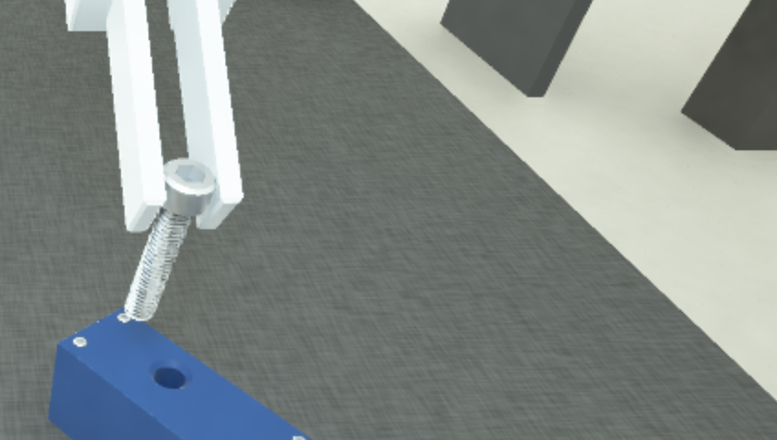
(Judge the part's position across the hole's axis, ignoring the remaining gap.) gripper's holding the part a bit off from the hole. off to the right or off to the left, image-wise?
to the left
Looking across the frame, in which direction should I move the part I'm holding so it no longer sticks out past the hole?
To the right.
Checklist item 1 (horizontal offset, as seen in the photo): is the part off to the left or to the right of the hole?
Left
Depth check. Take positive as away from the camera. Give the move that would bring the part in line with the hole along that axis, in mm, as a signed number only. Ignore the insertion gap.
-2.1
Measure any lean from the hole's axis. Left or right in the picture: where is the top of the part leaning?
Right
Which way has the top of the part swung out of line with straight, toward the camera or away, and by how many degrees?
Toward the camera, 6°
